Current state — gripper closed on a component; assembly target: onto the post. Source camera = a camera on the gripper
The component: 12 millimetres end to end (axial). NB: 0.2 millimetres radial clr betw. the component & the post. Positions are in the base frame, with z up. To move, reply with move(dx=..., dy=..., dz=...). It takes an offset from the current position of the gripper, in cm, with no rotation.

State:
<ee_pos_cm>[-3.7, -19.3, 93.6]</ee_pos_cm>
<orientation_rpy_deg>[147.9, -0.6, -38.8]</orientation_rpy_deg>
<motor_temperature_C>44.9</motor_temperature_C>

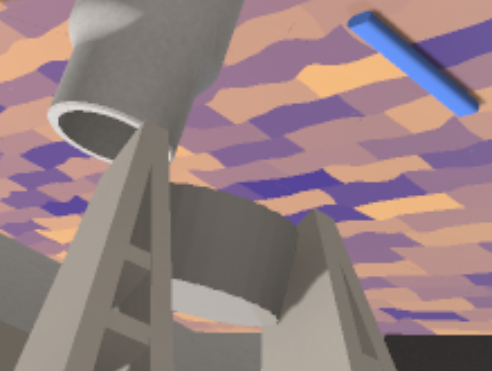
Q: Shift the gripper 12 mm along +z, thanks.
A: move(dx=0.0, dy=0.0, dz=1.2)
